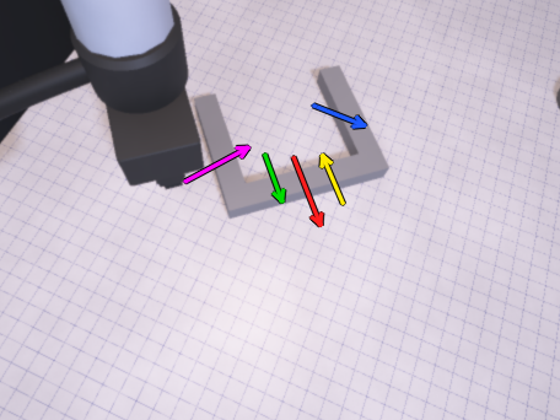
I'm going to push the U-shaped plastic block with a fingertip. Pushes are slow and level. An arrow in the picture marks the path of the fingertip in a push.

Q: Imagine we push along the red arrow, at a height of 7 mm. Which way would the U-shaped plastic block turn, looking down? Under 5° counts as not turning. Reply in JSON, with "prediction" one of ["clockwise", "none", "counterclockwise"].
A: {"prediction": "none"}
